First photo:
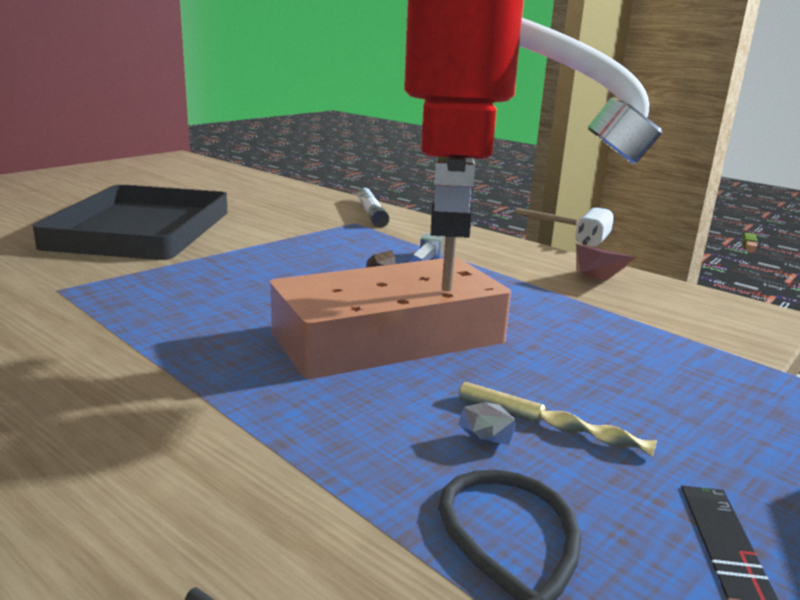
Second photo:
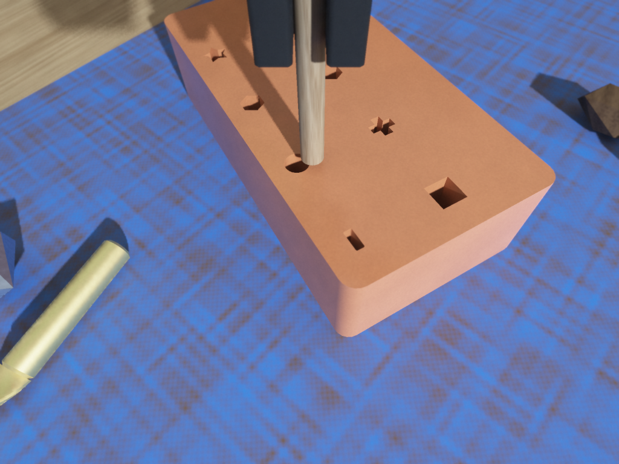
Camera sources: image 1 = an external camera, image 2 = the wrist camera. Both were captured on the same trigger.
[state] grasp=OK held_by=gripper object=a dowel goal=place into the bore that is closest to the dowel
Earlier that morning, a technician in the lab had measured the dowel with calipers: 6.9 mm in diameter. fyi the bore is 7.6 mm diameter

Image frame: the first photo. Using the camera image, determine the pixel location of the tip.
[446, 289]
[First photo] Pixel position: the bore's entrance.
[447, 295]
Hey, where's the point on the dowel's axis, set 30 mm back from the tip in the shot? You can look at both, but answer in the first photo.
[450, 244]
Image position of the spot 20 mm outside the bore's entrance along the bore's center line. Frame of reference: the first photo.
[449, 265]
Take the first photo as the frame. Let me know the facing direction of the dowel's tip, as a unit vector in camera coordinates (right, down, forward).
[-0.05, 0.92, 0.38]
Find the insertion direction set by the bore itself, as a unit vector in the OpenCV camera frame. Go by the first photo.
[-0.05, 0.92, 0.38]
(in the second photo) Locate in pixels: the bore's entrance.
[296, 163]
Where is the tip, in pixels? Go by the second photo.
[312, 156]
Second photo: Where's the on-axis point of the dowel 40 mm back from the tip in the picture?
[309, 27]
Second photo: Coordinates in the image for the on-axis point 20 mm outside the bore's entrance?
[293, 110]
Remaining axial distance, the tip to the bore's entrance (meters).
0.002 m
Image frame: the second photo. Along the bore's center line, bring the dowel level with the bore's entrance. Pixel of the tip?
[312, 161]
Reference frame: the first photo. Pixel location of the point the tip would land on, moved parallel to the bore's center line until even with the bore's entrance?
[446, 292]
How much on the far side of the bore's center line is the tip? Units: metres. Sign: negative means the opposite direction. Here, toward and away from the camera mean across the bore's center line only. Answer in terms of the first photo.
0.005
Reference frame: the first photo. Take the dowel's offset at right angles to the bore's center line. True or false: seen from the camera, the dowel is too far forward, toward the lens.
False
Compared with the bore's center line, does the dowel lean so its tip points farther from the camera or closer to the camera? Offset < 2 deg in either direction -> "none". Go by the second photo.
none
